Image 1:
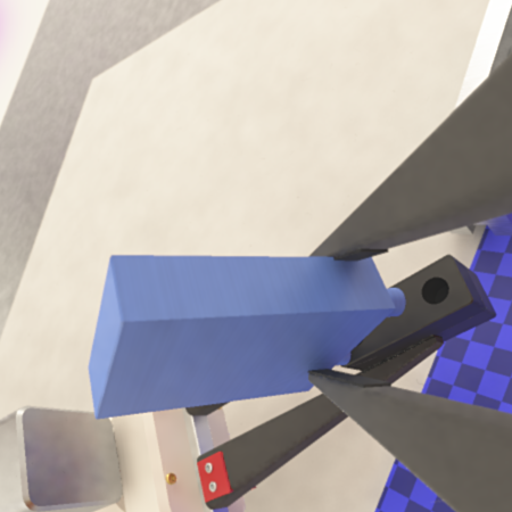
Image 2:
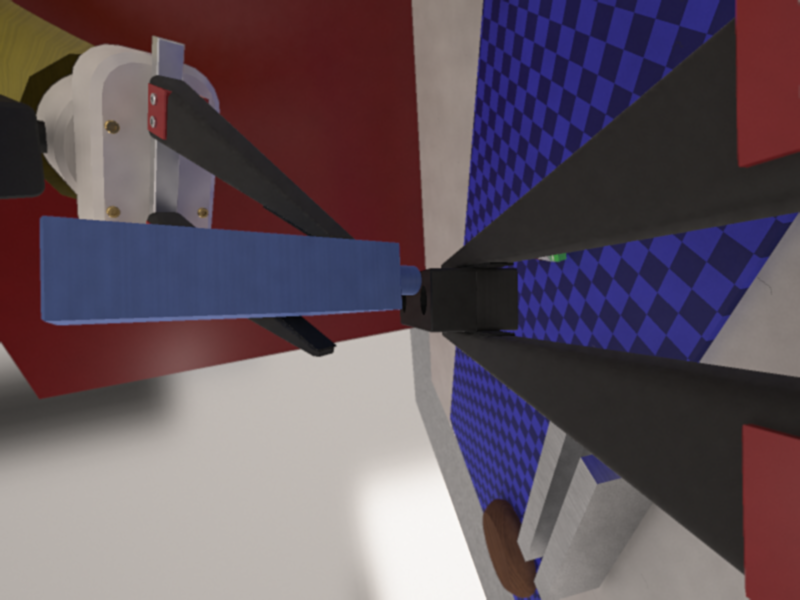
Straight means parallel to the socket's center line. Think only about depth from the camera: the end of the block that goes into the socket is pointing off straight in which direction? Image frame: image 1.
Toward the camera

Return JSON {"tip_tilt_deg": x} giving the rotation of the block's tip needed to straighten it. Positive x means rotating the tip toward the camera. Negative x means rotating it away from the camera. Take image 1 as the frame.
{"tip_tilt_deg": -19.2}

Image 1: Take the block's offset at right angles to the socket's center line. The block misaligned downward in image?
Yes

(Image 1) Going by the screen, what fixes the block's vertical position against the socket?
Bring it higher

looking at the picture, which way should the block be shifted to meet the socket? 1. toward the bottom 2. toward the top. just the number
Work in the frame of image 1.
2

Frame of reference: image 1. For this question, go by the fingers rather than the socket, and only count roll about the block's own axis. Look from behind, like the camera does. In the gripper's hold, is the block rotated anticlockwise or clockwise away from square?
It's rotated anticlockwise by 30.8 degrees.

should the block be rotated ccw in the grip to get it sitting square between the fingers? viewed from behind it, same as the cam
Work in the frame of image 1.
no

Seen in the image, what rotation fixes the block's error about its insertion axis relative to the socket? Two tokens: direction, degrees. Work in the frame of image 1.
clockwise 2.7

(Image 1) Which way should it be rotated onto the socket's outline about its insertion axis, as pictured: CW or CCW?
CW

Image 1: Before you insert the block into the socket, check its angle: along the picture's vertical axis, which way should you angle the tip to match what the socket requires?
Down

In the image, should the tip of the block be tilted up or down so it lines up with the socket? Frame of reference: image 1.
down
